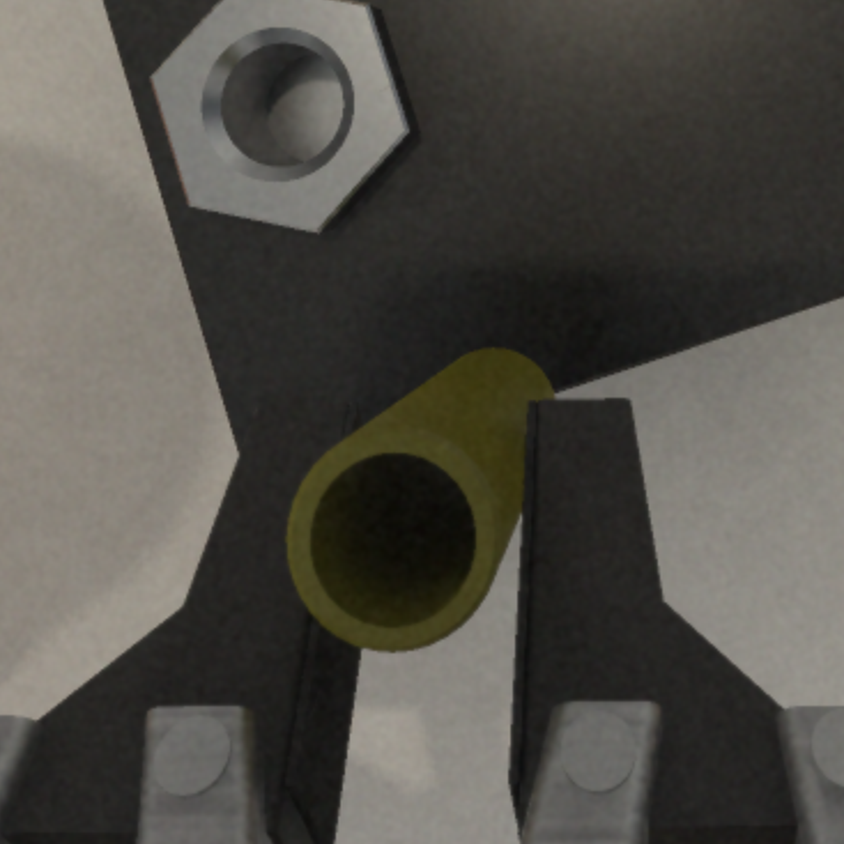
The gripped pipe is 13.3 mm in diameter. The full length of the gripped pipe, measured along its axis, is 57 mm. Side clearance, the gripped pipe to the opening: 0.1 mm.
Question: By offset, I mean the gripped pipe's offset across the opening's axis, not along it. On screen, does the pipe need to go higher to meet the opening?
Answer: Yes
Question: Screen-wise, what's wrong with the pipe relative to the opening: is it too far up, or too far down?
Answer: It's too far down on the screen.
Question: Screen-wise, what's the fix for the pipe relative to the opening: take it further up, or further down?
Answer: Take it further up on the screen.
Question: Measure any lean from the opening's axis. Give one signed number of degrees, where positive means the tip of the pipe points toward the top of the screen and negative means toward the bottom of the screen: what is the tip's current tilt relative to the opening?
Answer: -4
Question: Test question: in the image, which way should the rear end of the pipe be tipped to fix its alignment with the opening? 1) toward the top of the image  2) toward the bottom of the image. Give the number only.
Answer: 2
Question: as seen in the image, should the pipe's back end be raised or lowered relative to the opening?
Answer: it should be lowered.
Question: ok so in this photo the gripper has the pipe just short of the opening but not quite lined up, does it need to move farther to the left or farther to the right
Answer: farther to the left
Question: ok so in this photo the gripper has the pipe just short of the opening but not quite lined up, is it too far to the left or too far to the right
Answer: too far to the right
